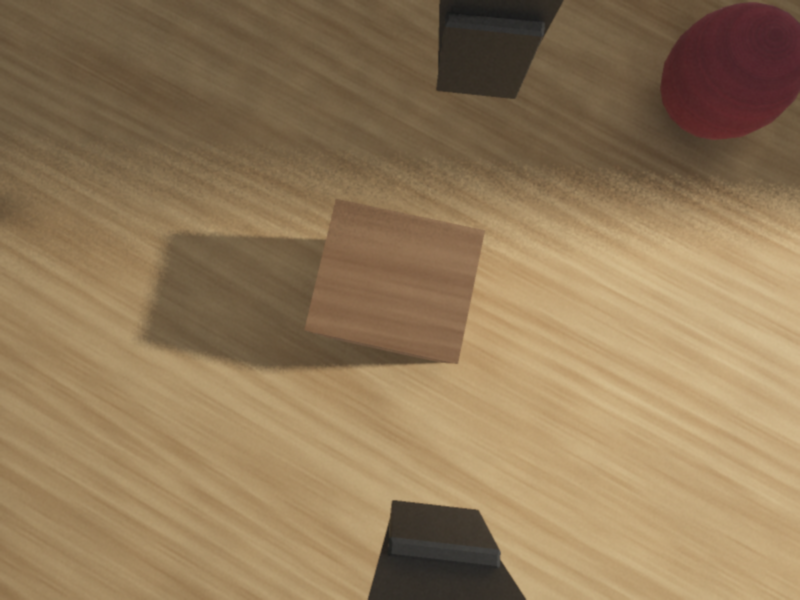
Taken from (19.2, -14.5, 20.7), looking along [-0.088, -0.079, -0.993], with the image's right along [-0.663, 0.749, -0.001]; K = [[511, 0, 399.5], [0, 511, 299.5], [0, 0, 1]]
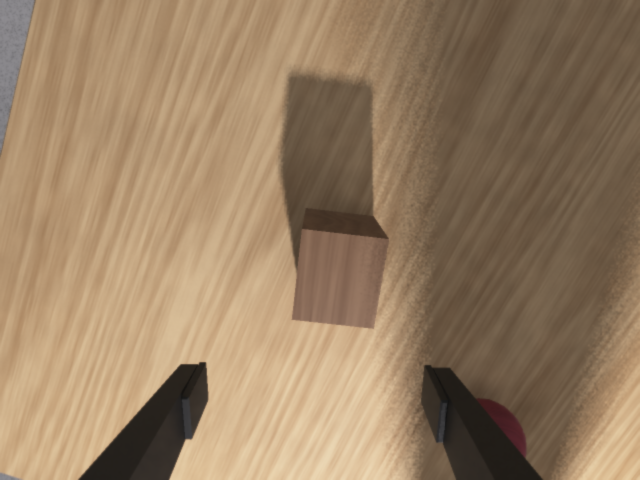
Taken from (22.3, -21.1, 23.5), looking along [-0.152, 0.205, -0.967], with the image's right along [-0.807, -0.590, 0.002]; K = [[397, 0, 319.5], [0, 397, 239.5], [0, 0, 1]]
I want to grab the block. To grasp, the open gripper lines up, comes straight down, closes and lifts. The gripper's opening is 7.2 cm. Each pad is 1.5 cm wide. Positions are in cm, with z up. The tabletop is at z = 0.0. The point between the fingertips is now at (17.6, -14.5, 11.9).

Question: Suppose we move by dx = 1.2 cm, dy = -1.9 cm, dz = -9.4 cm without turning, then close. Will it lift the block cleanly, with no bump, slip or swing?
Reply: Yes.

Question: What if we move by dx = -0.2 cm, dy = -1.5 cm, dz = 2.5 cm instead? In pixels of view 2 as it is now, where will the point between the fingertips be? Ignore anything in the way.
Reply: (353, 402)

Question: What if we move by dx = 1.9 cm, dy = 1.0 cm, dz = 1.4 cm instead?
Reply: (243, 400)
